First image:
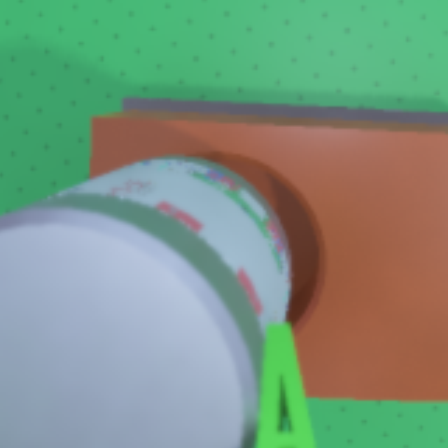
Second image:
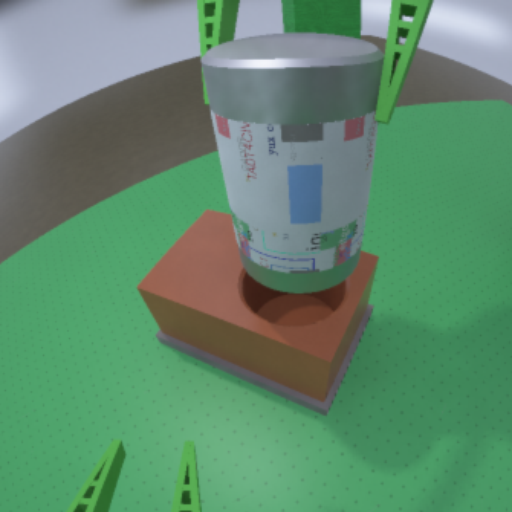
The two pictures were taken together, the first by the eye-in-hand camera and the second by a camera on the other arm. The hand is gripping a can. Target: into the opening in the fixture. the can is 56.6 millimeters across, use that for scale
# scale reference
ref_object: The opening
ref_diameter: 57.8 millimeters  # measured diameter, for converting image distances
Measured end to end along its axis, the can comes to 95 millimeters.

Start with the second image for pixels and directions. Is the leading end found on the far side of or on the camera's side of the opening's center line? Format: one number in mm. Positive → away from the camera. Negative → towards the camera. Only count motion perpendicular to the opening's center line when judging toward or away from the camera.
-5.9
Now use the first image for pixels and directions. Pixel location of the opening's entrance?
[216, 261]
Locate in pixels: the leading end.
[179, 268]
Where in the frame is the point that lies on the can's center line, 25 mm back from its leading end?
[159, 291]
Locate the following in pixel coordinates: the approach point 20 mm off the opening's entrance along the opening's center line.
[206, 277]
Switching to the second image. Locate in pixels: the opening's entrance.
[293, 280]
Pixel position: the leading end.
[299, 250]
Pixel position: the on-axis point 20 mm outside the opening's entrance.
[293, 254]
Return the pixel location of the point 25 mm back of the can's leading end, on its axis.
[298, 208]
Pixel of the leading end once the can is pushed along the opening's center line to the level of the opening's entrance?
[300, 288]
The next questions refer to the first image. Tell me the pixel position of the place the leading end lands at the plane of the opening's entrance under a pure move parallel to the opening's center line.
[197, 246]
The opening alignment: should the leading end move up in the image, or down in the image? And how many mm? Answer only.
4.2 mm down
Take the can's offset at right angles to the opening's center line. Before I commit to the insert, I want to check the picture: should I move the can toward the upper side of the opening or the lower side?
Move it toward the lower side in the picture.
